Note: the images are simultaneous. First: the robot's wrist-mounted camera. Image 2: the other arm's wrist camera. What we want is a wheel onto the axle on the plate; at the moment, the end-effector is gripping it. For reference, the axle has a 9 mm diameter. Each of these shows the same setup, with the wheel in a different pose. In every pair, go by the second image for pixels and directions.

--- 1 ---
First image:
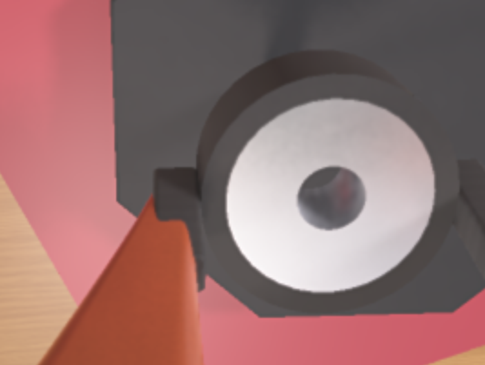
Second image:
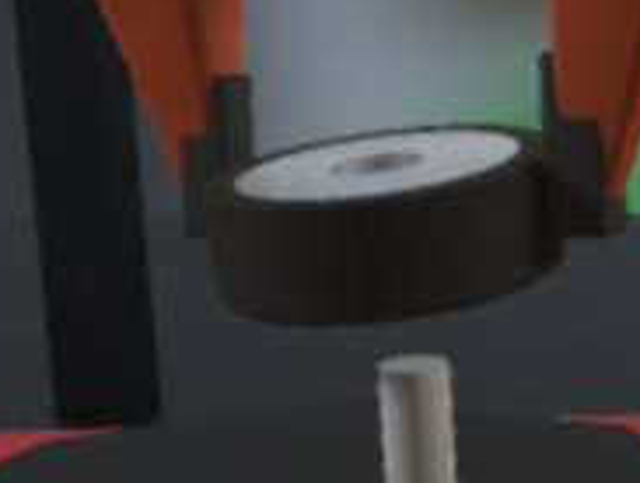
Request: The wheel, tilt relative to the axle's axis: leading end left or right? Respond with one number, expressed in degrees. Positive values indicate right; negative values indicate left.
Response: 4
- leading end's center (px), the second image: x=390, y=273

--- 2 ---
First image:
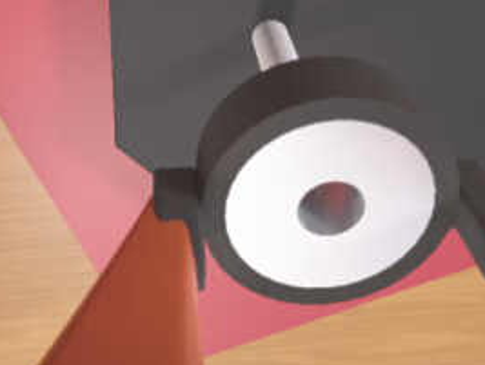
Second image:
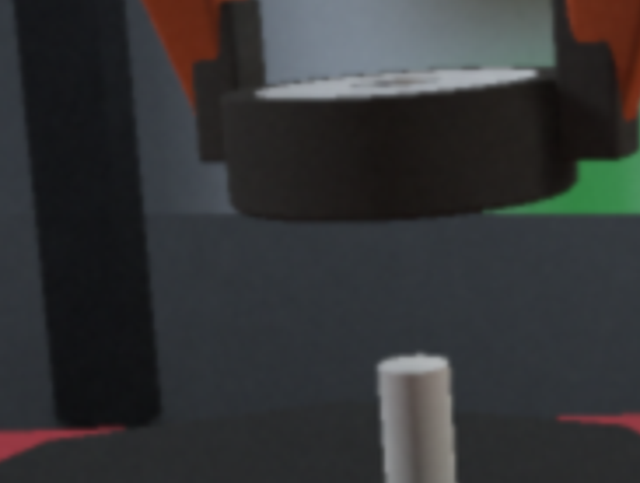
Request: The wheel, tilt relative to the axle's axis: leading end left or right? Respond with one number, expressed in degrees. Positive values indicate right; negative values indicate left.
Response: 0
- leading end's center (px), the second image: x=402, y=195

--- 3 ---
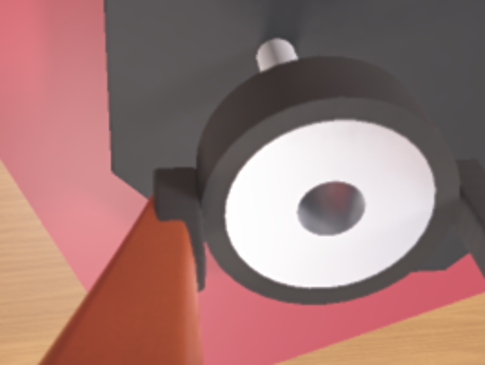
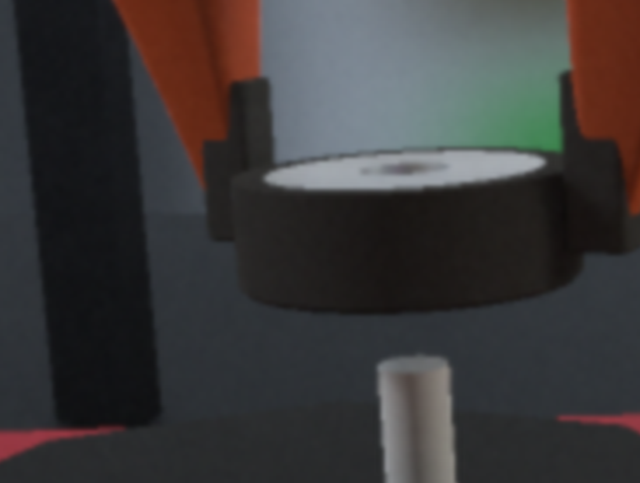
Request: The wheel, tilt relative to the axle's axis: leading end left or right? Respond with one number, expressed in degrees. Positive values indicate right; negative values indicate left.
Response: -1
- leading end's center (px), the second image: x=409, y=279

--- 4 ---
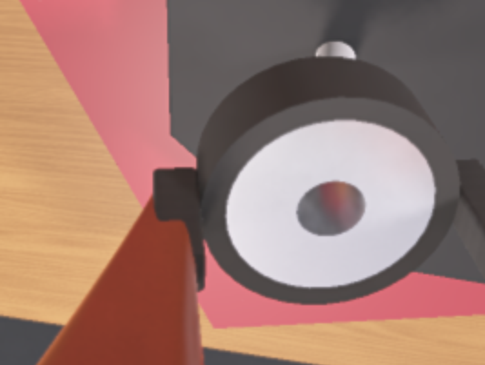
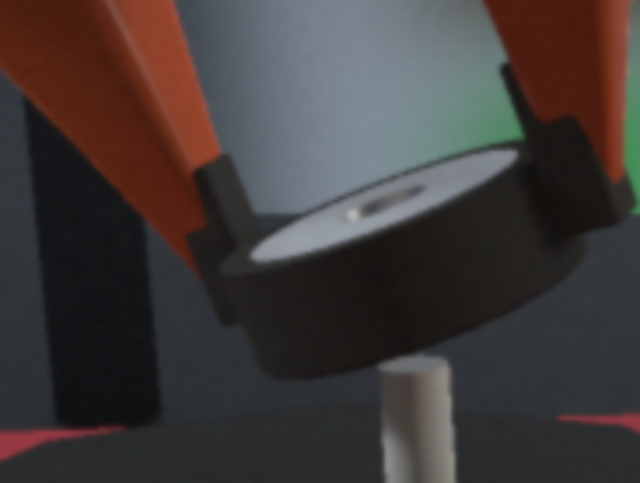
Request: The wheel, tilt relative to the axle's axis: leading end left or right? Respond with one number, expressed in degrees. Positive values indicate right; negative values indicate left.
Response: 17
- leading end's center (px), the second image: x=423, y=308

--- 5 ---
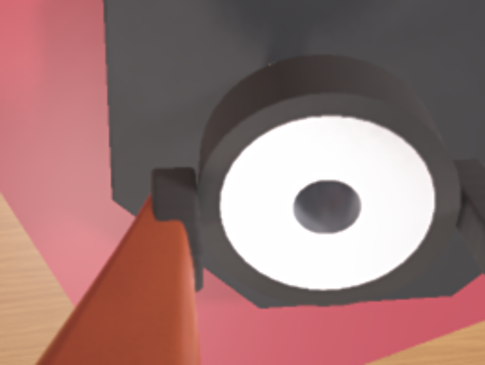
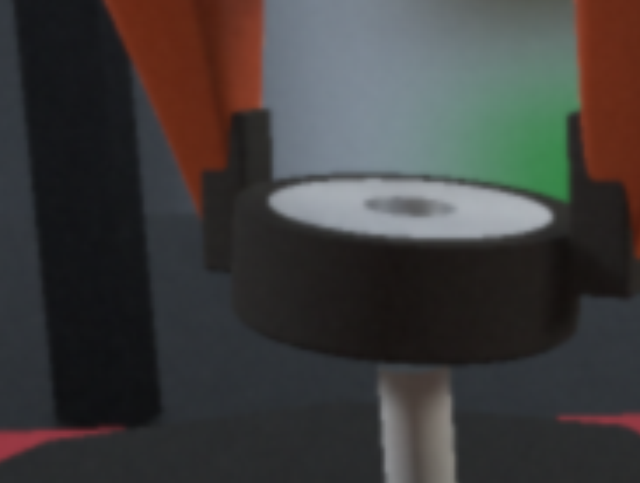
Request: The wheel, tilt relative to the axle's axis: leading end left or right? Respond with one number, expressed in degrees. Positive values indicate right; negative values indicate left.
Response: -7
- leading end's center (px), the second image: x=402, y=315

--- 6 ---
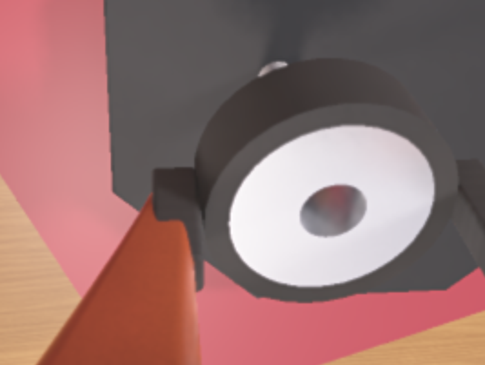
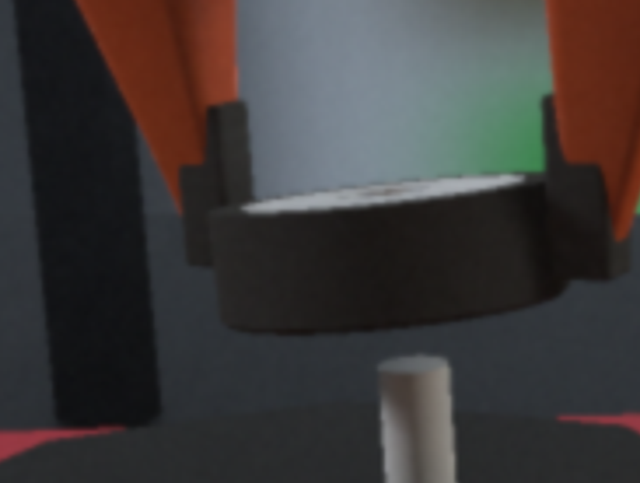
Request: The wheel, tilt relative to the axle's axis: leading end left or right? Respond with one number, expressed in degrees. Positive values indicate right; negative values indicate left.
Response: 2
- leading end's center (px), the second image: x=394, y=305
